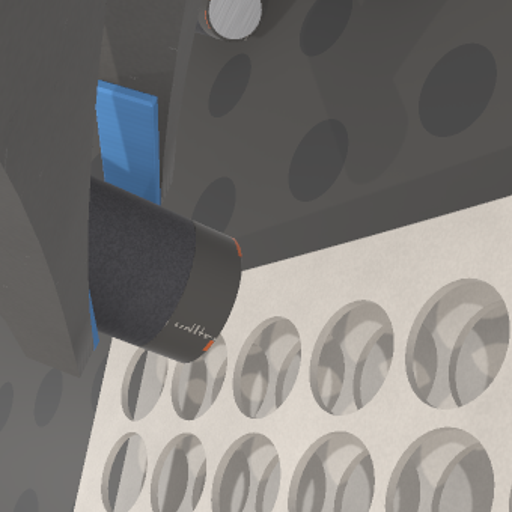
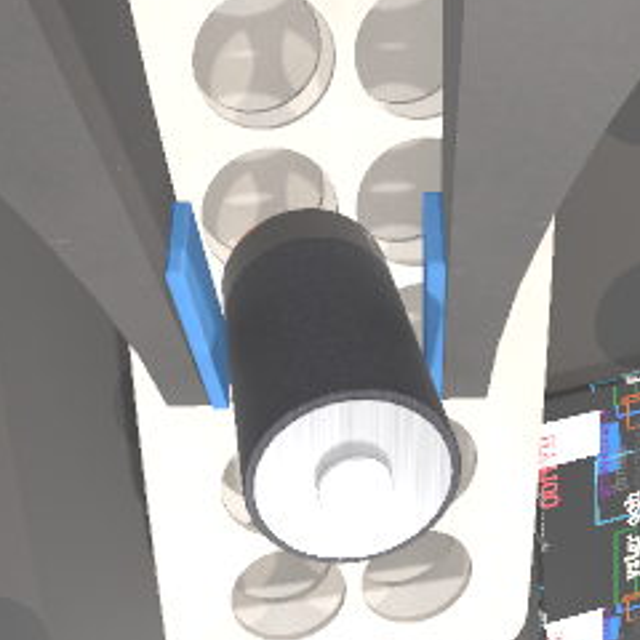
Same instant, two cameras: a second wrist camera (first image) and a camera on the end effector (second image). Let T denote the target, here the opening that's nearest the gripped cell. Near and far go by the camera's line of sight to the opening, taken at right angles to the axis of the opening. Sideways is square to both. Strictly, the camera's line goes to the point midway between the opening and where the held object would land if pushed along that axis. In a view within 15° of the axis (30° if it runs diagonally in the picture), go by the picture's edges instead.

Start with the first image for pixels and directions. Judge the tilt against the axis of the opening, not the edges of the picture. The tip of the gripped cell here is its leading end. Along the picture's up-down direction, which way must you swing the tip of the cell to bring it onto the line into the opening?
Upward
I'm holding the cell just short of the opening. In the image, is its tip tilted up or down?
Down
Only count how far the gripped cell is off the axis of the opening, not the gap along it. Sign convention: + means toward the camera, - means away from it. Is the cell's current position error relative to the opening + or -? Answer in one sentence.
The error is +.
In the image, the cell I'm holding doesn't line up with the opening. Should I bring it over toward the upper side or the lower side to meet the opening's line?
lower
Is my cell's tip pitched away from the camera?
No.
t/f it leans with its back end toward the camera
false
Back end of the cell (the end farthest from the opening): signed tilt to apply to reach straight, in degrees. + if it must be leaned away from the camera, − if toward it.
-7°
